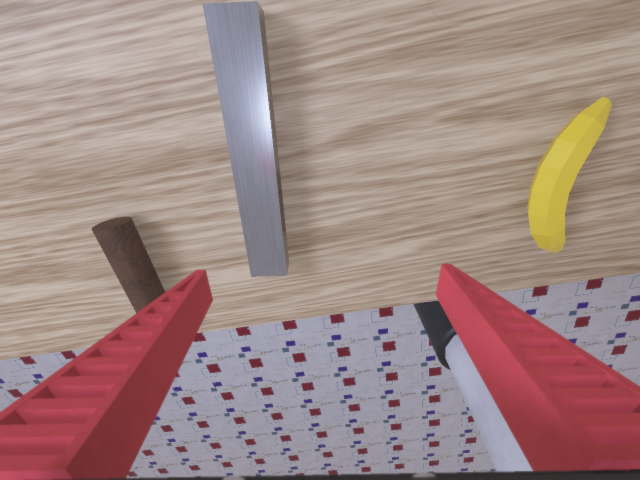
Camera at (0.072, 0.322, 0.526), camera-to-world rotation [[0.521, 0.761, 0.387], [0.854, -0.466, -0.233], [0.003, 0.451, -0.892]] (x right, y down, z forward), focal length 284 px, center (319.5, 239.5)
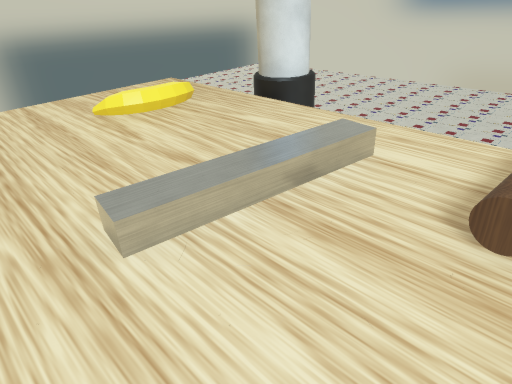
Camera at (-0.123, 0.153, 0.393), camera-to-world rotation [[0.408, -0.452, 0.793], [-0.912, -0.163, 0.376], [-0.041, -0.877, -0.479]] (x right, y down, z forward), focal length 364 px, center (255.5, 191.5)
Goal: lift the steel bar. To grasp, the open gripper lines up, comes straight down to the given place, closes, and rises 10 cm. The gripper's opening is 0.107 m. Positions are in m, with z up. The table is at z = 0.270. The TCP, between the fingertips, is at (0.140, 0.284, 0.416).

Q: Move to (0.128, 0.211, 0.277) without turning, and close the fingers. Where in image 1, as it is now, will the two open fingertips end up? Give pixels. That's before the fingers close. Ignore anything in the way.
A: (193, 222) and (305, 219)

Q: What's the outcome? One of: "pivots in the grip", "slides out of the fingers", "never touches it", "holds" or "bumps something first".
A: pivots in the grip

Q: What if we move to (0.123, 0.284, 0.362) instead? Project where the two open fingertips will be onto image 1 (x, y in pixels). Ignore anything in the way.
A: (221, 214) and (395, 209)

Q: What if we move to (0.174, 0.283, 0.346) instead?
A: (272, 262) and (418, 258)

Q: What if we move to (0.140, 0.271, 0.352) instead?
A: (228, 236) and (385, 232)

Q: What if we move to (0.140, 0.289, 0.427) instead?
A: (211, 293) and (460, 288)

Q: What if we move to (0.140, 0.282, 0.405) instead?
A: (214, 273) and (425, 268)

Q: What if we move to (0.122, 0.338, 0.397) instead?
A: (287, 182) and (521, 176)

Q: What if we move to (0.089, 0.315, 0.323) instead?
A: (242, 129) and (403, 124)
